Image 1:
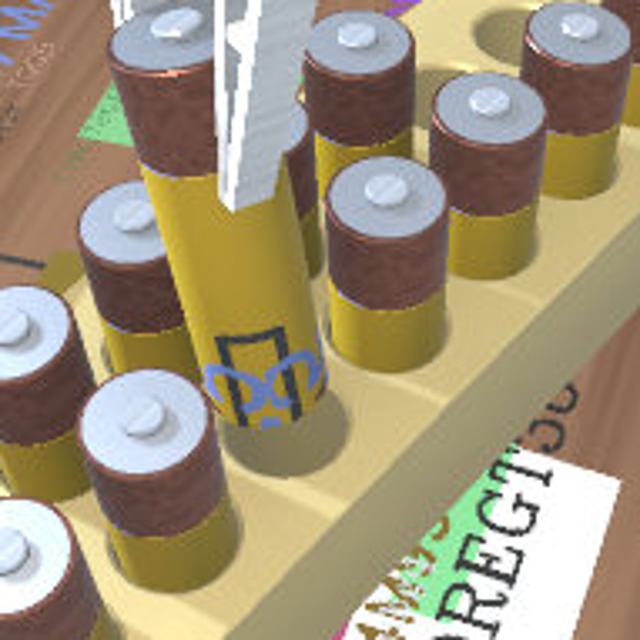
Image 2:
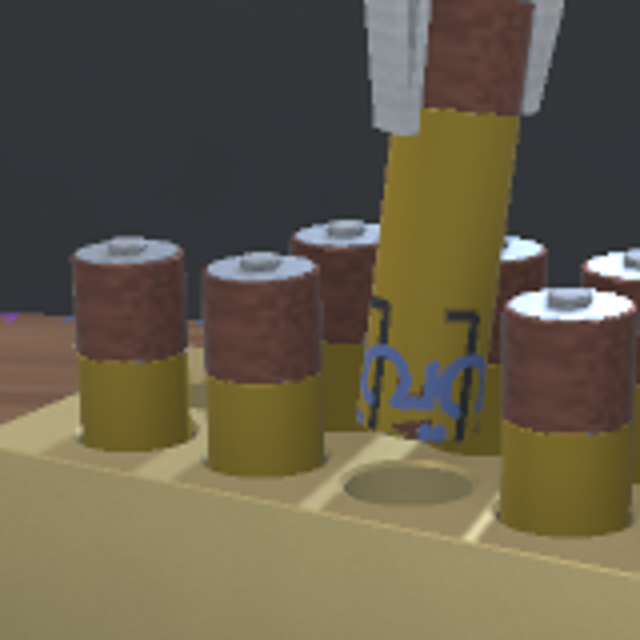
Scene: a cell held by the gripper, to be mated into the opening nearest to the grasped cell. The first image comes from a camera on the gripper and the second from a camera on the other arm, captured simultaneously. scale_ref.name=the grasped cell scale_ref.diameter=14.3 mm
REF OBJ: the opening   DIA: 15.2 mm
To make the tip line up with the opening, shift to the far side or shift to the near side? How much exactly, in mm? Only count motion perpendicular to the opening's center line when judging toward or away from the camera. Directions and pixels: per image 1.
Near side, 2 mm
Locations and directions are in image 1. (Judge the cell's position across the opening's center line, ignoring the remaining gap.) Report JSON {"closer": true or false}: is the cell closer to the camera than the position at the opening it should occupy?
{"closer": false}
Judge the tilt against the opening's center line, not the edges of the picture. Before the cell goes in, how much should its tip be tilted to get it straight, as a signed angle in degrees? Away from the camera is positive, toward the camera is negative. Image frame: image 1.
+9°
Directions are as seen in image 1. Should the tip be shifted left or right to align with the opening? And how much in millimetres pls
Right, 1 mm
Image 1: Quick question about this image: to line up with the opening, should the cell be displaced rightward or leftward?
It should be displaced rightward.
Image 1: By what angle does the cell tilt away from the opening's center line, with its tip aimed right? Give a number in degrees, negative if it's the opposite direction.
+4
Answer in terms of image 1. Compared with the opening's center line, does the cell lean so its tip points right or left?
Right
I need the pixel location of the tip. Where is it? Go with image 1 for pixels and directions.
x=268, y=386
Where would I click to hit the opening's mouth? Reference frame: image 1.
x=285, y=422
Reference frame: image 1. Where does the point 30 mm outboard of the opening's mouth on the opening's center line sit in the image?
x=267, y=263
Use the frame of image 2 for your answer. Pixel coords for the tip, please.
x=416, y=429
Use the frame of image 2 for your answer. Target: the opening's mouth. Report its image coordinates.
x=408, y=482
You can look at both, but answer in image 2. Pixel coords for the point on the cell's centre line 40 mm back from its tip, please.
x=460, y=86
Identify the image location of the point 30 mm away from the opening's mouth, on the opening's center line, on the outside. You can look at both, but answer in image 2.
x=407, y=232
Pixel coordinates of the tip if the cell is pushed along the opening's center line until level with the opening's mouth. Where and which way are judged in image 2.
x=416, y=476
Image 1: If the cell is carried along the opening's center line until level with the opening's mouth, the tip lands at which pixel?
x=271, y=413
